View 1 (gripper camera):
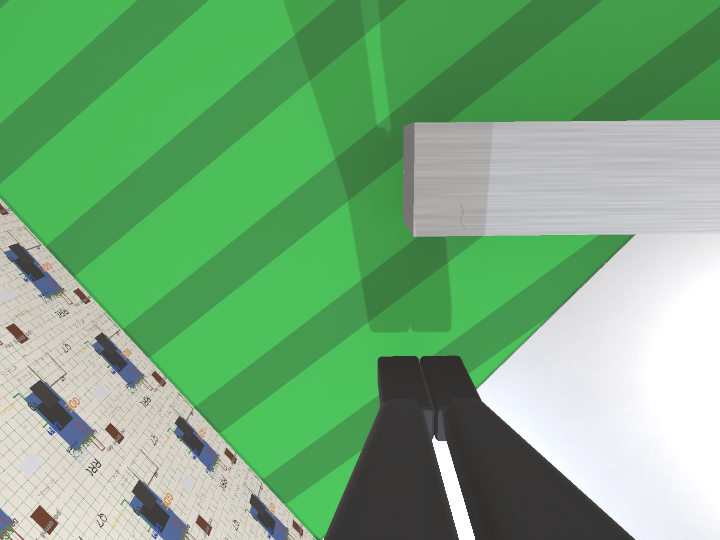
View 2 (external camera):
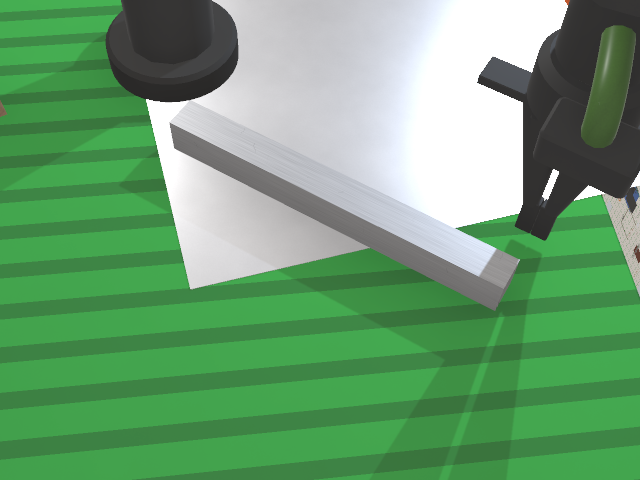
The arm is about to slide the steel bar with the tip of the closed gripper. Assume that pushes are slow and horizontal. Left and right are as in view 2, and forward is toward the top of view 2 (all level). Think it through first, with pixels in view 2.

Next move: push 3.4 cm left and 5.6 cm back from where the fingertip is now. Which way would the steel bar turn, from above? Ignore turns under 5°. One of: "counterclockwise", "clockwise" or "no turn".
Center of mass: (334, 200)
Path: (531, 229) to (485, 311)
Looking along the push, its line passes 11.0 cm left of the center of mass.
Pushing on the left turns it clockwise.
Answer: clockwise
